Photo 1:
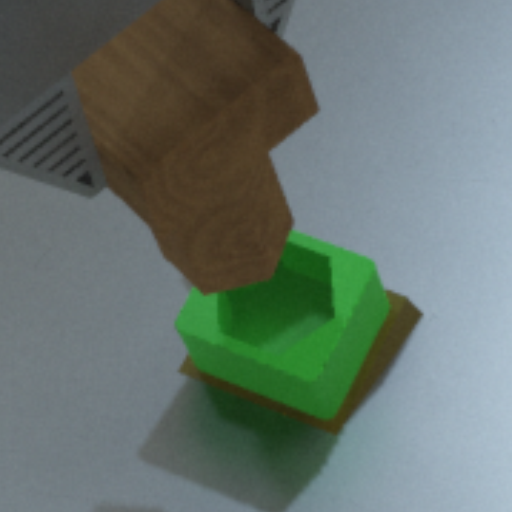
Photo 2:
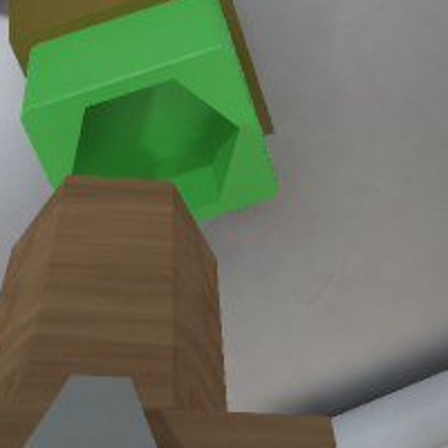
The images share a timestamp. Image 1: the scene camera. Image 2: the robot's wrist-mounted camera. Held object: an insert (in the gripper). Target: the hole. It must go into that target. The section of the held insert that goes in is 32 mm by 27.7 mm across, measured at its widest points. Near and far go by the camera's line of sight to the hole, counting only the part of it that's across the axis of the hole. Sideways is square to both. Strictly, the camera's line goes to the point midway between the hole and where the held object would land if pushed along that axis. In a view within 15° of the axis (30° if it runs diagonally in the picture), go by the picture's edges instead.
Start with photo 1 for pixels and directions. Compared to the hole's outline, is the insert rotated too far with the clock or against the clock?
with

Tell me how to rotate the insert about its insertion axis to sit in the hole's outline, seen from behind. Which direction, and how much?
Counterclockwise, 22.2 degrees

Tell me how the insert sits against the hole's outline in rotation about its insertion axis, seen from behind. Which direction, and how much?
Clockwise, 22.2 degrees

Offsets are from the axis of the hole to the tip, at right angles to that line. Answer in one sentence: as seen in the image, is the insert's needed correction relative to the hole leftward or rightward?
Its needed correction is rightward.

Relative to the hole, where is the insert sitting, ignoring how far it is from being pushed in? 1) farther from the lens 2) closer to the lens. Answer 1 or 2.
1

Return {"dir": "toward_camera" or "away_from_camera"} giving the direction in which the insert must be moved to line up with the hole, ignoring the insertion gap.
{"dir": "toward_camera"}

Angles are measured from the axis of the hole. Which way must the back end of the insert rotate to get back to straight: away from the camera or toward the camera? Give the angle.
Toward the camera, 5.7°

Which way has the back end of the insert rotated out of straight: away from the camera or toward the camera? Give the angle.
Away from the camera, 5.7°

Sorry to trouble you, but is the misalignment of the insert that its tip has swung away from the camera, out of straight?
No
